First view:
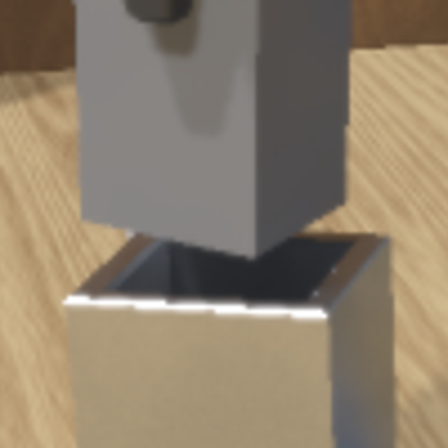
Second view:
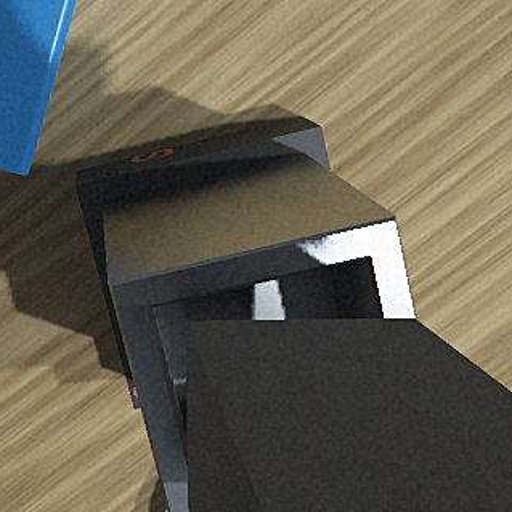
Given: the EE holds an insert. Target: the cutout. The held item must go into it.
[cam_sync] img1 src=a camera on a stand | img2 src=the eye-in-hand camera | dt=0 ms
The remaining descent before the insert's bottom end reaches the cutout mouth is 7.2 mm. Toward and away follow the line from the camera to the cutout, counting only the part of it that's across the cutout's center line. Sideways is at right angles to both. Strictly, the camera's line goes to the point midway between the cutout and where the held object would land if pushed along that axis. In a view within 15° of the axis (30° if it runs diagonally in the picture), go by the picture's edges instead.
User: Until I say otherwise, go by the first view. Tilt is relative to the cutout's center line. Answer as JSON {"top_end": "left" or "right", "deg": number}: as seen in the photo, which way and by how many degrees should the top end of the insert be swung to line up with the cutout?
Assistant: {"top_end": "left", "deg": 4}
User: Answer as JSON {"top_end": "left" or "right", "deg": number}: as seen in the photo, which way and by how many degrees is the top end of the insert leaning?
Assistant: {"top_end": "right", "deg": 4}
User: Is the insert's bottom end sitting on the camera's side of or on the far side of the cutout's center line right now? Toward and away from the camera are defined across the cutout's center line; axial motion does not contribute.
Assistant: far side
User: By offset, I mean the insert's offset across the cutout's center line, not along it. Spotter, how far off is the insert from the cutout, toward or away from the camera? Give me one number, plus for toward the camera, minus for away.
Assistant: -0.6 mm
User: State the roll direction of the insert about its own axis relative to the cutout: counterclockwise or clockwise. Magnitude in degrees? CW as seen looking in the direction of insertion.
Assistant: clockwise, 13 deg
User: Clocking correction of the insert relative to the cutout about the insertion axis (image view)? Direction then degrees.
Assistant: CCW 13 deg
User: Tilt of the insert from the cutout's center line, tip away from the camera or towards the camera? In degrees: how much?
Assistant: away, 3 deg
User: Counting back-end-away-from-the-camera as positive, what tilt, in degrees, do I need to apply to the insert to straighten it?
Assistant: 3 degrees
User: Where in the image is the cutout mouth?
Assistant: (232, 265)
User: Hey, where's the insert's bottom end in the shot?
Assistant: (215, 212)
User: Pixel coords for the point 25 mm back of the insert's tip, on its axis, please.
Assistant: (215, 23)
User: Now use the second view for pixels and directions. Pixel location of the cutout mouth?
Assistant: (281, 384)
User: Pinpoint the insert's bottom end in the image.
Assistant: (299, 428)
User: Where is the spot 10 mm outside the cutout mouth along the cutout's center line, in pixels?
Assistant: (302, 425)
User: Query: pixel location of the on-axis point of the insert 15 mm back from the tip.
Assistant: (340, 496)
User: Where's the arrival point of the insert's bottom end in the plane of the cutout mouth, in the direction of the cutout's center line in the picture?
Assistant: (284, 398)
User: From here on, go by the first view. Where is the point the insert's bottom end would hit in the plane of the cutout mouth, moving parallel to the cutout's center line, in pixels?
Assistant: (218, 264)
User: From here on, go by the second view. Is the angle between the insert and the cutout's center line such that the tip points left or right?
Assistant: left
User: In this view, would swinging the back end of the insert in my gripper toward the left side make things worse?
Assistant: No
